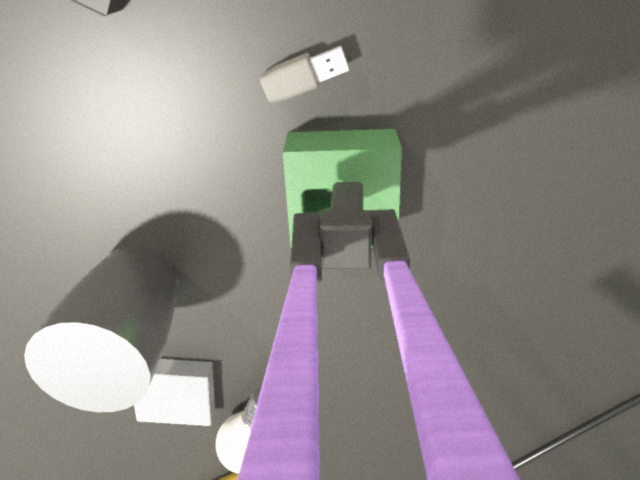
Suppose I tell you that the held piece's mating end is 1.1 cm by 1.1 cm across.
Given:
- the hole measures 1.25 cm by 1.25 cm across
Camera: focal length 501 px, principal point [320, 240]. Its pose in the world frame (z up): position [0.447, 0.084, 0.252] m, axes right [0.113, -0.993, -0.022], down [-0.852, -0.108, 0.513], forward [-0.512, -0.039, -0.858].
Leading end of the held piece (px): [348, 195]
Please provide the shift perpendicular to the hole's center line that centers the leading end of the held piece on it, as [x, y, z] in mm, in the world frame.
[-8.1, 9.9, 0.0]
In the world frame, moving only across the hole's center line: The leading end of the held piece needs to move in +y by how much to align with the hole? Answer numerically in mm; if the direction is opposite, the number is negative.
9.9
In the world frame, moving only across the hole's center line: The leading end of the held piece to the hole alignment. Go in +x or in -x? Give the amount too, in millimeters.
8.1 mm -x
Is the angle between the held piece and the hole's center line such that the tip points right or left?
Right
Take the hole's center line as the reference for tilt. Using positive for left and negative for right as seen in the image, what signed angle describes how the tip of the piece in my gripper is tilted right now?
-2°
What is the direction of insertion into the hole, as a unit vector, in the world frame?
[0.00, 0.00, -1.00]
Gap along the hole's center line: 6.5 mm
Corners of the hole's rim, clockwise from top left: [301, 190], [334, 189], [335, 218], [303, 219]
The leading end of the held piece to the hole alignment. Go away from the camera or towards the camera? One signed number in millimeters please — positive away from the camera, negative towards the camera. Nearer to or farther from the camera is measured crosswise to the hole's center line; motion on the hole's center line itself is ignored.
6.8
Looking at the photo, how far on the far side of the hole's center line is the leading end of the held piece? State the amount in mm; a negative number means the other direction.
-6.8
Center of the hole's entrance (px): [318, 204]
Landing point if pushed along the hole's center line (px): [347, 188]
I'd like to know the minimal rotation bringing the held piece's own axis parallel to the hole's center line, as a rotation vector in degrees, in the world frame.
[2, 0, 0]
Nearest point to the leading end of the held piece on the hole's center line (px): [318, 212]
